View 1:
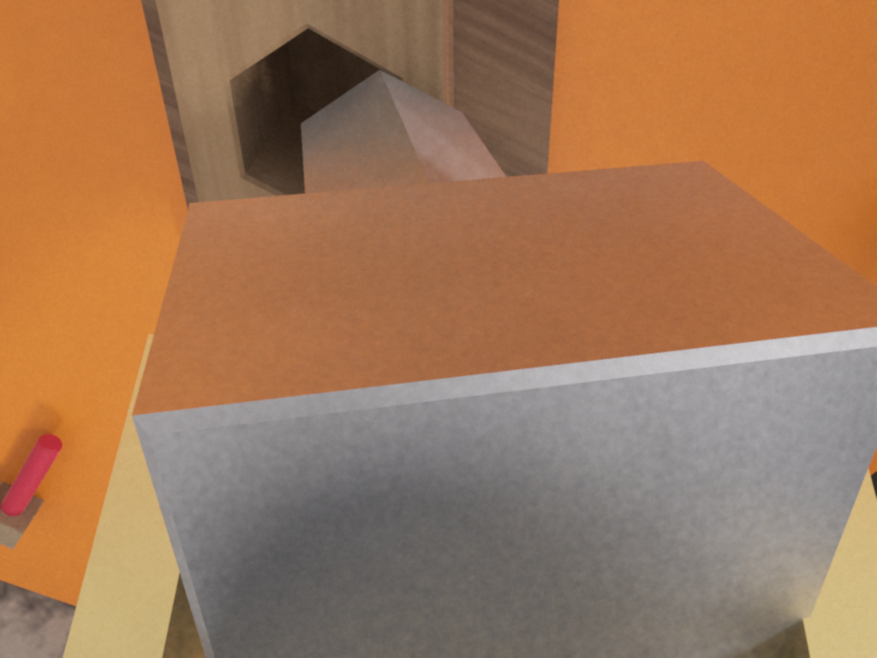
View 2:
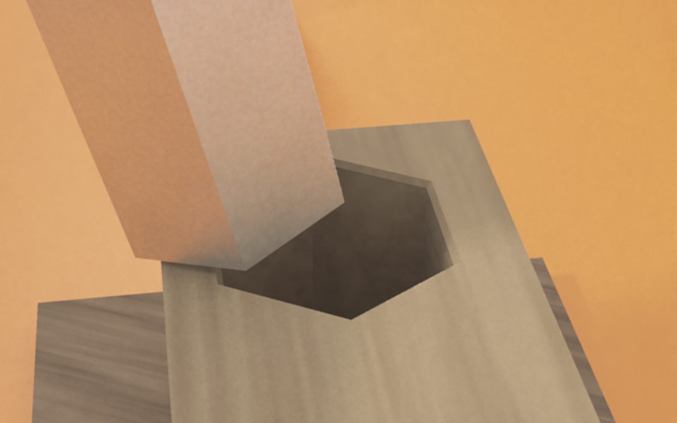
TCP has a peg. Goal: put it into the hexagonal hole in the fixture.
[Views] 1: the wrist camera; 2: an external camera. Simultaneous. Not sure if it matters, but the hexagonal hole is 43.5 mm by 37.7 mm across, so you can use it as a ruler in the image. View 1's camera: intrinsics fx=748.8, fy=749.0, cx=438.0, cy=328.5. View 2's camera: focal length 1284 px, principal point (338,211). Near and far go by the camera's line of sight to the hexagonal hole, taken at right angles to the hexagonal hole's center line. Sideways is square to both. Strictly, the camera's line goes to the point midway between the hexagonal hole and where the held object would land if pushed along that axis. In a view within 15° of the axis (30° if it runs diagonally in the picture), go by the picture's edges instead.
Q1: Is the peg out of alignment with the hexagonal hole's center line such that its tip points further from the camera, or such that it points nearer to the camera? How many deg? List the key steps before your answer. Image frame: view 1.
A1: Tip at (385,162)
50 mm back along its center line: (418,264)
If it were straight, that would be at (352,274)
The difference has a component of 31.2 px nearer to the camera
At about 5.18 px/mm, that's 31.2 / 5.18 = 6.0 mm
Its tail end leans asin(6.0 / 50) = 7° that way, so its tip points further from the camera
So: 7° further

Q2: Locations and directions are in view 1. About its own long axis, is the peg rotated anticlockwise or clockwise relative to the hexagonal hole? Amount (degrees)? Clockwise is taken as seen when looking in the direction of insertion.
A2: 0°

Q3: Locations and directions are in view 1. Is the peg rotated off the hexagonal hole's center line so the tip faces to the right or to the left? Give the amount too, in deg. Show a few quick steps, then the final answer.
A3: Tip at (385,162)
50 mm back along its center line: (418,264)
If it were straight, that would be at (352,274)
The difference has a component of 56.3 px to the right
At about 5.95 px/mm, that's 56.3 / 5.95 = 9.5 mm
Its tail end leans asin(9.5 / 50) = 11° that way, so its tip points to the left
So: 11° left

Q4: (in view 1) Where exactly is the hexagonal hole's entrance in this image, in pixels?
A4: (318,130)

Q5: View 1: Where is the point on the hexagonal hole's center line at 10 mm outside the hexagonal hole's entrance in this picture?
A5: (309,146)

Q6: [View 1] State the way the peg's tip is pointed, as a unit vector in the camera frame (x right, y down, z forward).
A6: [-0.17, -0.53, 0.83]

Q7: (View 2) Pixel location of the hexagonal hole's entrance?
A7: (330,229)

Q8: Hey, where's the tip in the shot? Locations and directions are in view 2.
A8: (234,192)

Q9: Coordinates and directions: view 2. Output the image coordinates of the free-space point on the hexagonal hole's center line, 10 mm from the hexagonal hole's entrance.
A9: (330,181)

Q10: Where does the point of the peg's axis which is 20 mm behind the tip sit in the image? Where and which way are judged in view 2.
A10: (201,96)

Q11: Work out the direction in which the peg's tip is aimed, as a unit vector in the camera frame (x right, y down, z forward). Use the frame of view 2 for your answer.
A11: [0.21, 0.74, 0.63]

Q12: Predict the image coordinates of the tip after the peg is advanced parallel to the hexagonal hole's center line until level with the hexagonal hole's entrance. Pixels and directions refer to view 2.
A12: (235,217)

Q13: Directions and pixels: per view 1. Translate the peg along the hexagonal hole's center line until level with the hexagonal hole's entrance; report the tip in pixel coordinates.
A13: (387,154)

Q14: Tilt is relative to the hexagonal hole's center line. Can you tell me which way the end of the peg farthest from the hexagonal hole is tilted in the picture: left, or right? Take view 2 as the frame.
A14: Left

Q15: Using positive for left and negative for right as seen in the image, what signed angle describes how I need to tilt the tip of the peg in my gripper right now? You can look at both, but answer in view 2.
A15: 13°
